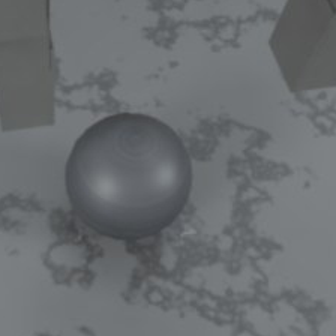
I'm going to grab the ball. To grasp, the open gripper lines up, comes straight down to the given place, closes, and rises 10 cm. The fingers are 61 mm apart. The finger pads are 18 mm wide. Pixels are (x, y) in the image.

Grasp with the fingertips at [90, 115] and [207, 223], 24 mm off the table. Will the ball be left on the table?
No
